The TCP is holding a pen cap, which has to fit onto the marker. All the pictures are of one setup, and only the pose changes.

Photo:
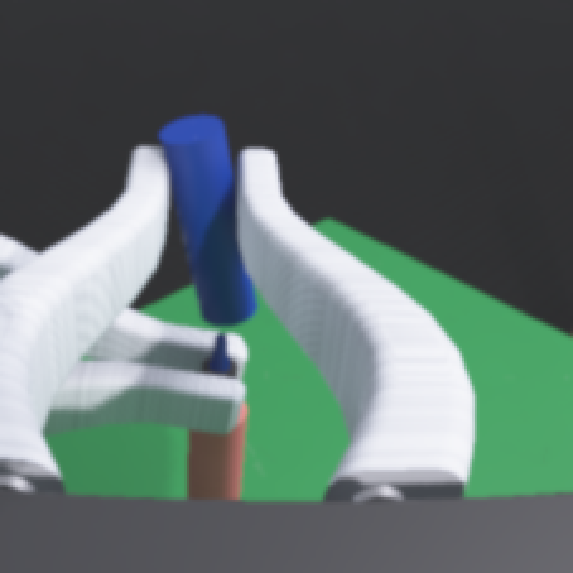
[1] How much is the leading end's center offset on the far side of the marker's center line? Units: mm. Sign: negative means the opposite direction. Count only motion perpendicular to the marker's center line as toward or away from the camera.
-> 1
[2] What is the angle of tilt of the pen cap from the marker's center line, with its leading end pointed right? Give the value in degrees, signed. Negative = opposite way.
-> 12
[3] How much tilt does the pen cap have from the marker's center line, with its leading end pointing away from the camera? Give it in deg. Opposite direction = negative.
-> 2
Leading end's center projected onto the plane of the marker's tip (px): (228,333)

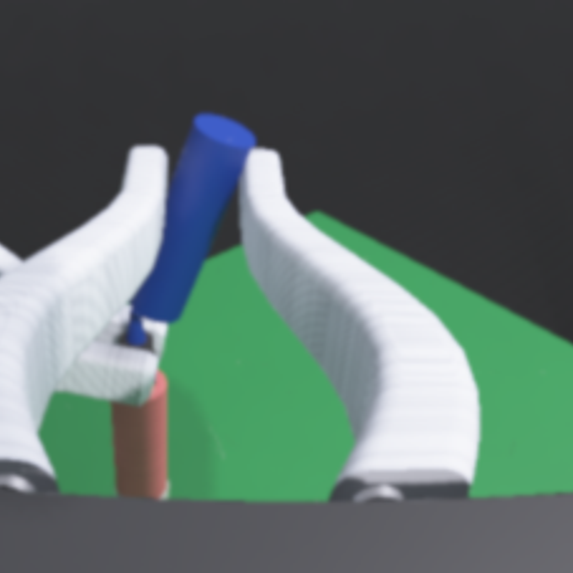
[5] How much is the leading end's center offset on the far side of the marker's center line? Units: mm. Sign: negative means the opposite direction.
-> -7
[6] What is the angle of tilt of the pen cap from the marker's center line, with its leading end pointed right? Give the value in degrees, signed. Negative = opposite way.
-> -19
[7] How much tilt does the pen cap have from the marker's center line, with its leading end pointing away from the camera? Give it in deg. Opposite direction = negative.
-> 1
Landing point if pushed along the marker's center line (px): (154,328)

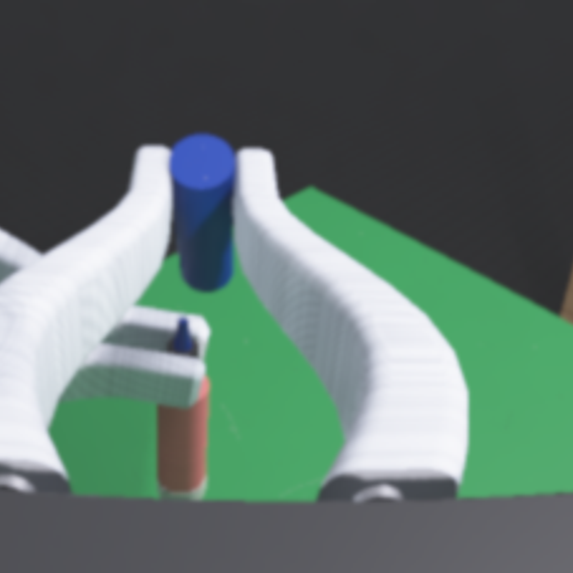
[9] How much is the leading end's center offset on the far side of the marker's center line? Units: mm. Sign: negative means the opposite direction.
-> 0
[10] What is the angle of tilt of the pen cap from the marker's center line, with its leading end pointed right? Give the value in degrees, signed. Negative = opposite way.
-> 3
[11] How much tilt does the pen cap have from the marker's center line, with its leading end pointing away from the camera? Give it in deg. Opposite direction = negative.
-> 26
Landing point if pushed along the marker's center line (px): (205,320)

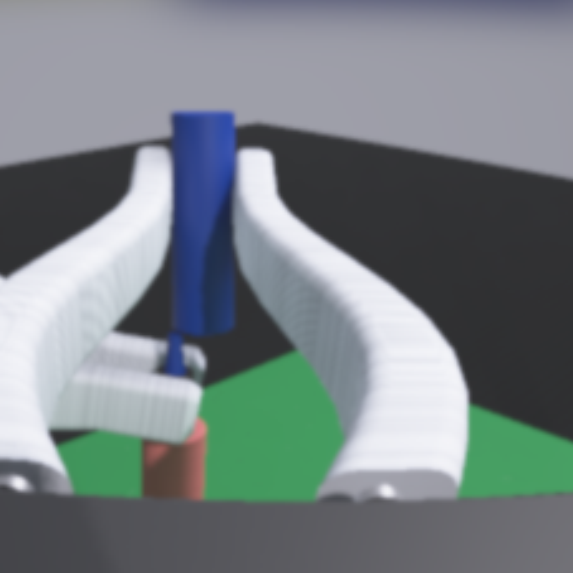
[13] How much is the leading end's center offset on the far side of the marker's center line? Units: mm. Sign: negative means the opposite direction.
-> 3
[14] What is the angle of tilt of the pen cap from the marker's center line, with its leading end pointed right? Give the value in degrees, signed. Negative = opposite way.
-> 2
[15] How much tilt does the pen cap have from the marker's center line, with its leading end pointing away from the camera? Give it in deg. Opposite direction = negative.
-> -5
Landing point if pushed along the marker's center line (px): (202,329)
